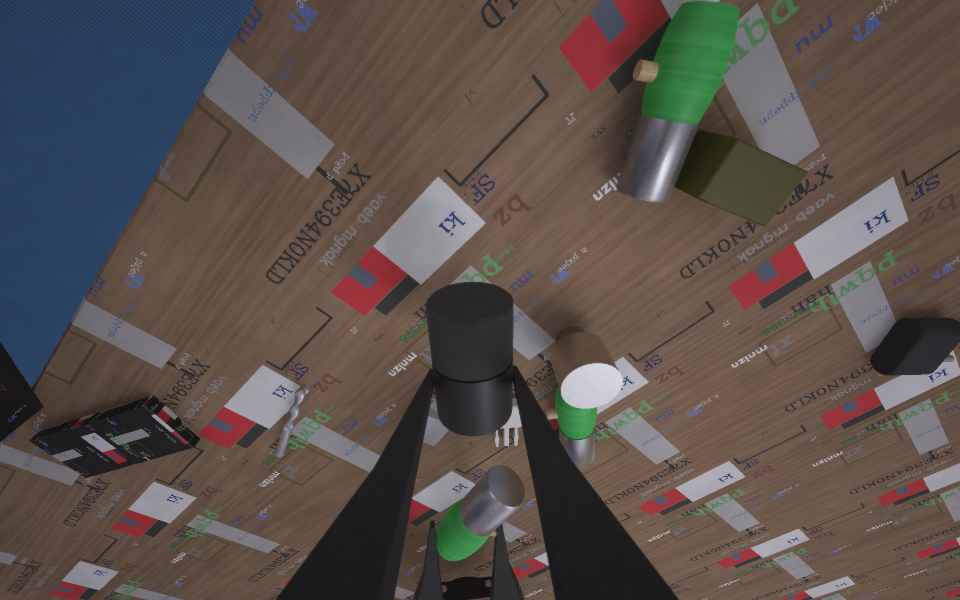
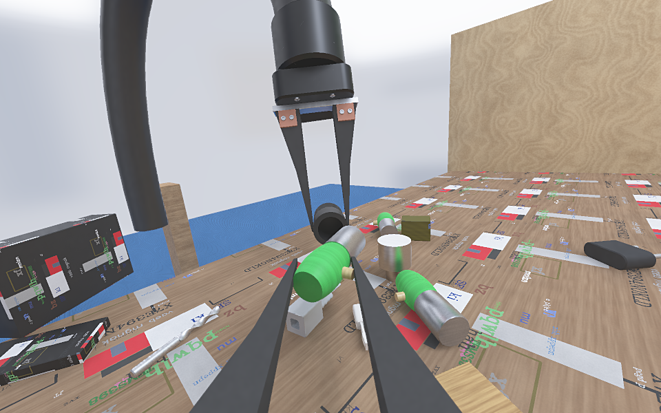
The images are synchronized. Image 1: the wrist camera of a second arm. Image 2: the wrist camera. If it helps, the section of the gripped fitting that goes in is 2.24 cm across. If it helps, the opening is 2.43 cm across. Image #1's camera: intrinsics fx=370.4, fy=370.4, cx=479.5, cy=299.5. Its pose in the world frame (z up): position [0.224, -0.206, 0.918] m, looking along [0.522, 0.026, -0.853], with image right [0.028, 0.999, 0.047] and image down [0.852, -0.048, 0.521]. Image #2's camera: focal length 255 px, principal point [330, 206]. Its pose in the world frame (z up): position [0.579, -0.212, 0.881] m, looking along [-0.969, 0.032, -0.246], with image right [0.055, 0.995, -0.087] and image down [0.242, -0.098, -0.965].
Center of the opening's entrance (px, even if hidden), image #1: [474, 406]
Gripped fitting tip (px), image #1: [506, 485]
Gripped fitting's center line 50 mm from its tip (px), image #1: [461, 530]
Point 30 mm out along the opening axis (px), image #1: [477, 453]
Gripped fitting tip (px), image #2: [351, 238]
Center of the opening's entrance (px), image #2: [330, 229]
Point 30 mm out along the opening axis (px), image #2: [332, 239]
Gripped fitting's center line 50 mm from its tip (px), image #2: [320, 272]
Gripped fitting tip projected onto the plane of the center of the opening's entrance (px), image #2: [345, 223]
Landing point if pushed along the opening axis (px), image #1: [506, 412]
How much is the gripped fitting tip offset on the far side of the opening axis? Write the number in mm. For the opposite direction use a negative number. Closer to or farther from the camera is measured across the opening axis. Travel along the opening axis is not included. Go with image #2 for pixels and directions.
-2
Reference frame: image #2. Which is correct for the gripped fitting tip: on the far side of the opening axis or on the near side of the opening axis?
Near side
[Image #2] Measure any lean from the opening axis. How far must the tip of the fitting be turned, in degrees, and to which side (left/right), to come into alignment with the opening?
30.2 degrees, left
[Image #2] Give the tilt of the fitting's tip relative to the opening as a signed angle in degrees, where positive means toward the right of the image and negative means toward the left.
+30.2°
